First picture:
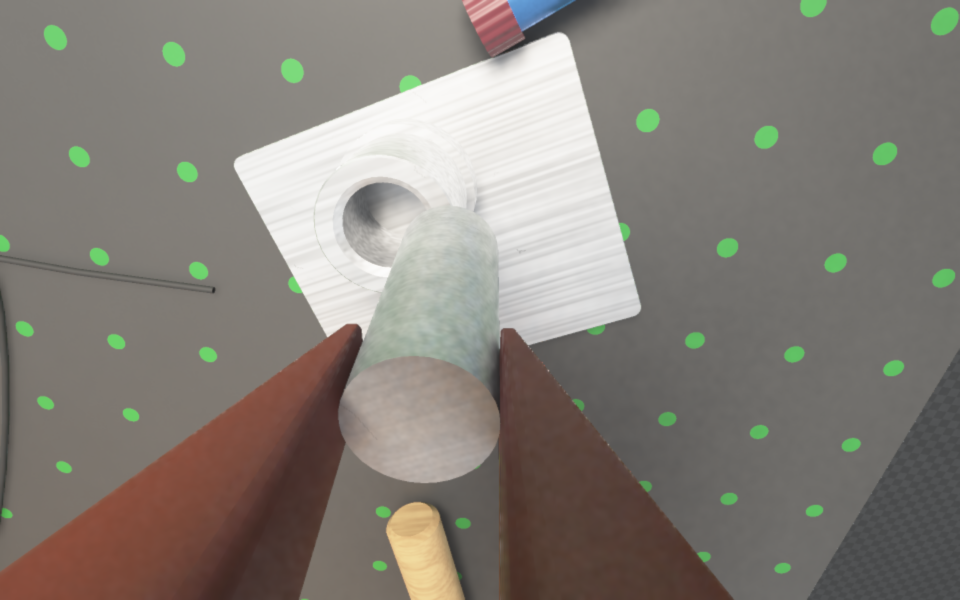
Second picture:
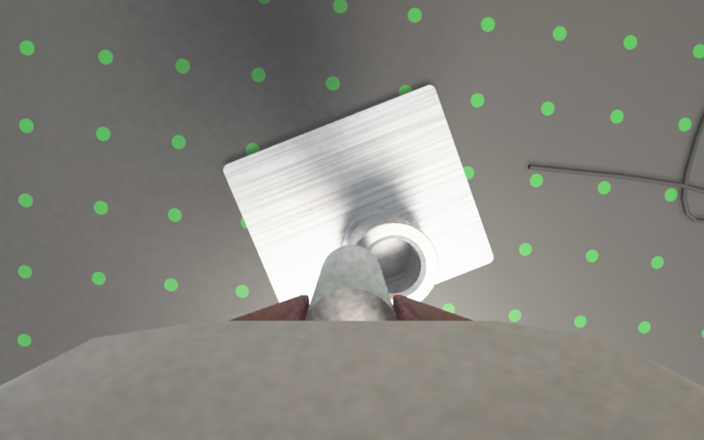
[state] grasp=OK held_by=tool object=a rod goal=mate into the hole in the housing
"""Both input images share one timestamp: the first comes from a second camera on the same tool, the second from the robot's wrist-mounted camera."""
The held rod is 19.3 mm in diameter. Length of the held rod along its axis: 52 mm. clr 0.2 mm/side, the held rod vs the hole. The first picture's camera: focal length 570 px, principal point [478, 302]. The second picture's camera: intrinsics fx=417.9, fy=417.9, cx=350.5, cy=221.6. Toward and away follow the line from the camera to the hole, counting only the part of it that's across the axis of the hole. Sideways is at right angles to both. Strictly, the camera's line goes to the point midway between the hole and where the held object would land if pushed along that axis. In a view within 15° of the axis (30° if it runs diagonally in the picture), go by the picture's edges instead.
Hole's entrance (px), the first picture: [385, 229]
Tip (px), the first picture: [449, 252]
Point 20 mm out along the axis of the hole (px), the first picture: [362, 265]
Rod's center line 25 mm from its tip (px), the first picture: [438, 313]
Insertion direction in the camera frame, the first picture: [0.06, -0.46, 0.89]
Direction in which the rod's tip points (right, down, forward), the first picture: [0.03, -0.47, 0.88]
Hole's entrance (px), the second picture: [393, 267]
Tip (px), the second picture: [351, 274]
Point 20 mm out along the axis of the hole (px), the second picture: [403, 283]
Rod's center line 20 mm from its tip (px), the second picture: [351, 291]
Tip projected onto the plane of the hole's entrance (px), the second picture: [349, 266]
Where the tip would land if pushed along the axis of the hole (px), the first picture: [455, 233]

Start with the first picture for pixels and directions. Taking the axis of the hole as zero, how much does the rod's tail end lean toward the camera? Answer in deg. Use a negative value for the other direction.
0.0

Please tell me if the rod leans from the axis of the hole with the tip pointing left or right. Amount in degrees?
2.5 degrees left
